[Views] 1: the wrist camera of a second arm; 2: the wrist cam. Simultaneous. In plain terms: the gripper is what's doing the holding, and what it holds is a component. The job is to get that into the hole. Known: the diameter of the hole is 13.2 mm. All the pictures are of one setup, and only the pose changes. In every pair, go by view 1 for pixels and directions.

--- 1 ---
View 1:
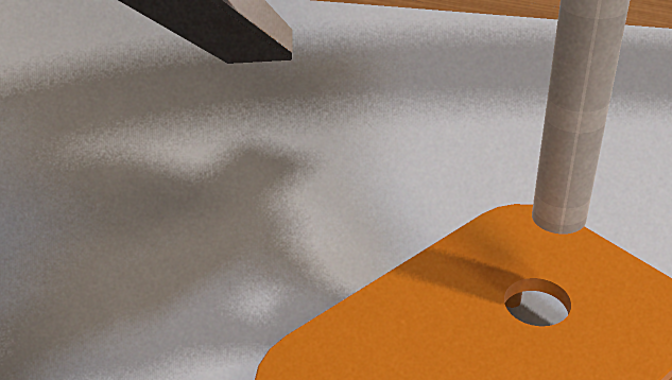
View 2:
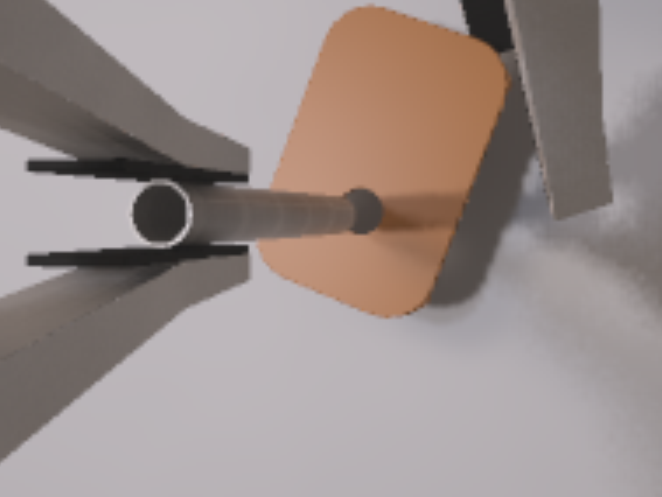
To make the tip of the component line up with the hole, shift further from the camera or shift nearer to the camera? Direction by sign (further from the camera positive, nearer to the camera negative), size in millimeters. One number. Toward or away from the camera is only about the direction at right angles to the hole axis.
-1.3
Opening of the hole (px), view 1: (537, 301)
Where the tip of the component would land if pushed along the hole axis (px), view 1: (544, 298)
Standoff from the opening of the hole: 20.9 mm

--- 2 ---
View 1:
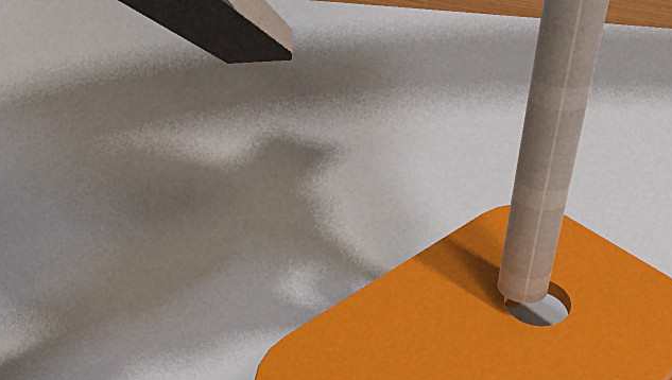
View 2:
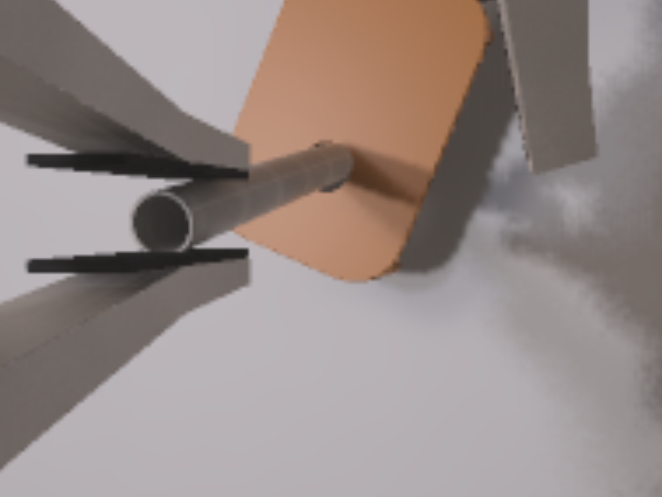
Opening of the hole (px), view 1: (537, 301)
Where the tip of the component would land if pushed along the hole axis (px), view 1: (520, 300)
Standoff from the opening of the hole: 3.5 mm

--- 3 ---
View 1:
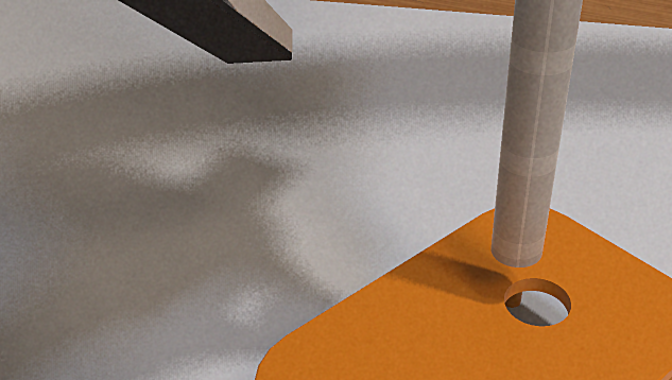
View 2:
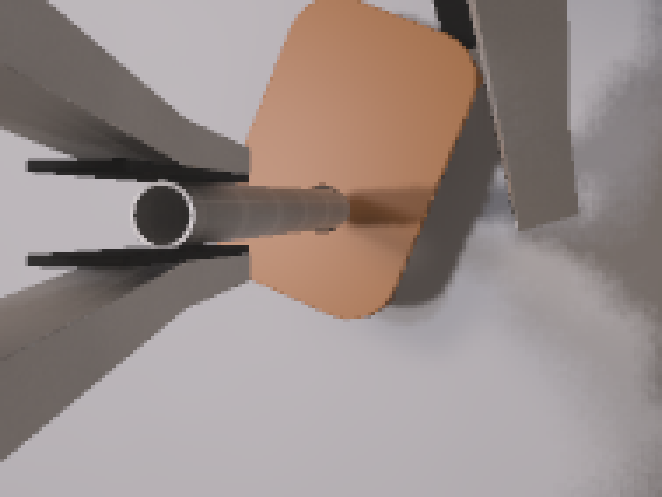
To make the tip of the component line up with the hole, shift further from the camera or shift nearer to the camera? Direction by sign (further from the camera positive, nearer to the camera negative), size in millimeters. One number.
-1.2
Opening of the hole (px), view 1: (537, 301)
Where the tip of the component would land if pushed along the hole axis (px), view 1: (510, 292)
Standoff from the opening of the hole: 11.5 mm

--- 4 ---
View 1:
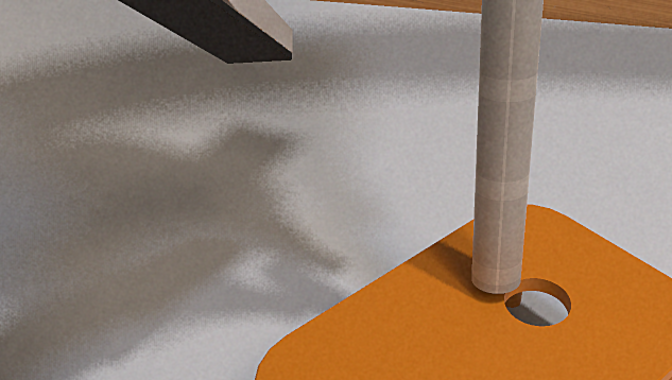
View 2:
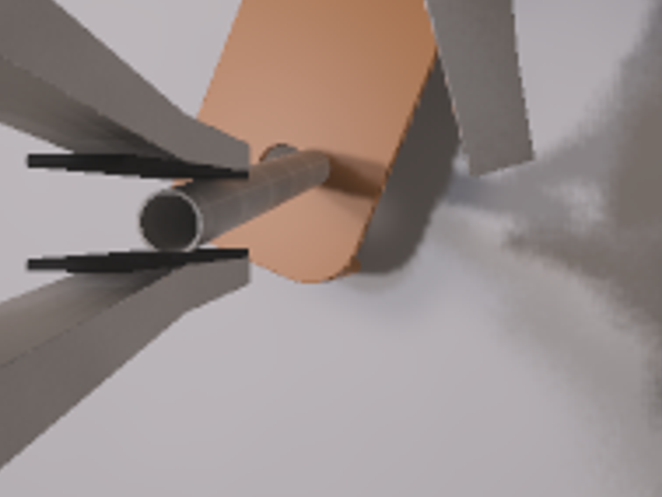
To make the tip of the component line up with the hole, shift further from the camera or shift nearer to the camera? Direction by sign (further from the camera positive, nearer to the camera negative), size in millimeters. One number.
-1.9
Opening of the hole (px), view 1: (537, 301)
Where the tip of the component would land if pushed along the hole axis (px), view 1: (495, 288)
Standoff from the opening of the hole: 2.5 mm
